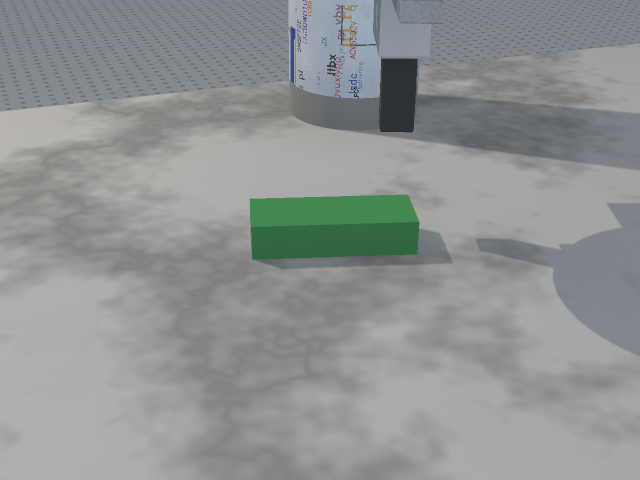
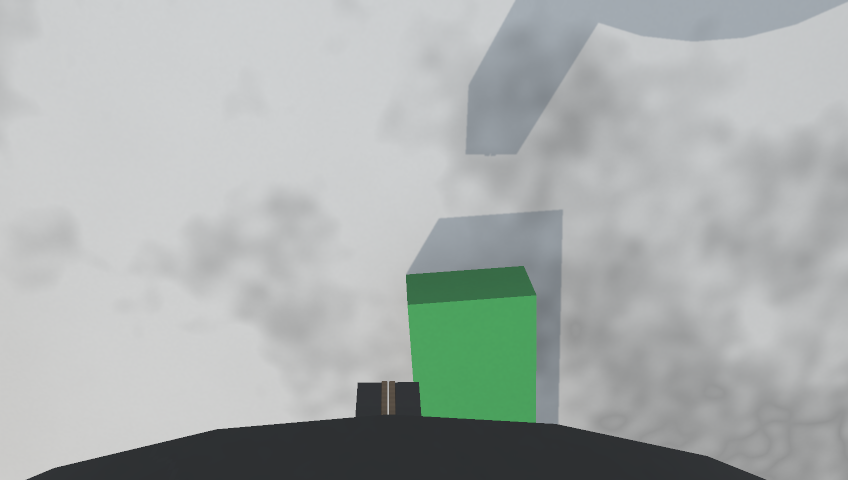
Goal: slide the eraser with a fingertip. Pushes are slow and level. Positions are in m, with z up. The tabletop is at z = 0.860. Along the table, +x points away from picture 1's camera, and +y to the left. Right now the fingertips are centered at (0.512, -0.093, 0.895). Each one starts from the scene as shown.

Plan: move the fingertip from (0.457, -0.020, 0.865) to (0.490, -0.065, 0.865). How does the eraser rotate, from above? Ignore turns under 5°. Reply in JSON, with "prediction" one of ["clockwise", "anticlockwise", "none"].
{"prediction": "clockwise"}

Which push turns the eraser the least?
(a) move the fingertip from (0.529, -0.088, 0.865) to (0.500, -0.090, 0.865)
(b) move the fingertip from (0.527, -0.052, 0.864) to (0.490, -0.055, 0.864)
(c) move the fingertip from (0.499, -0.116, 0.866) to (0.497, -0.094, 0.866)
(c)

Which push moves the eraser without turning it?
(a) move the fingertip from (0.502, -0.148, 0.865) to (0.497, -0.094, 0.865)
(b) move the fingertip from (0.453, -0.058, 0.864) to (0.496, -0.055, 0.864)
(a)
